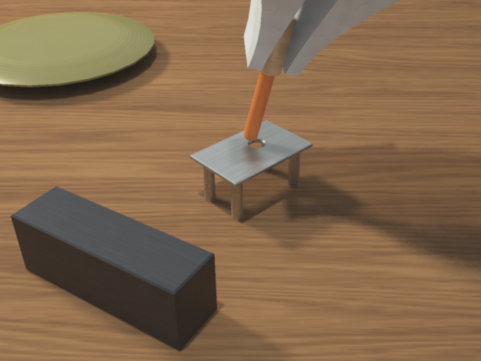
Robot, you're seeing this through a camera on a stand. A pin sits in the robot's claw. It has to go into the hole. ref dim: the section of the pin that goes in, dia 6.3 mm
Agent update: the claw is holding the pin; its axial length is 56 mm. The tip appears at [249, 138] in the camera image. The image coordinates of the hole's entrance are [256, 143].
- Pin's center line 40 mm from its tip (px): [273, 53]
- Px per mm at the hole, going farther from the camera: 1.2
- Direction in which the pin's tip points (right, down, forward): [-0.24, 0.82, 0.52]
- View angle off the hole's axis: 59°
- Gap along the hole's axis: 2.0 mm
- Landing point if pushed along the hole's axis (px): [249, 142]
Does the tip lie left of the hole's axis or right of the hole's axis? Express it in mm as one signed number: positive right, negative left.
-3.2
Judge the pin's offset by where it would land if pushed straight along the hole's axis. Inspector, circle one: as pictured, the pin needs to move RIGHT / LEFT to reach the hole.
Right
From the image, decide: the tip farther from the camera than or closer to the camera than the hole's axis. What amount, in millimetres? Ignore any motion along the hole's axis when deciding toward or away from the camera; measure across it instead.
Farther, 0.8 mm
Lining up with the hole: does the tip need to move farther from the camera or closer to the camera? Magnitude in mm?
Closer, 0.8 mm
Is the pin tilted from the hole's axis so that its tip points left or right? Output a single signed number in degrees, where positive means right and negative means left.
-14
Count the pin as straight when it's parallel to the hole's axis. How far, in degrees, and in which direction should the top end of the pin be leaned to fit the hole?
14° to the left
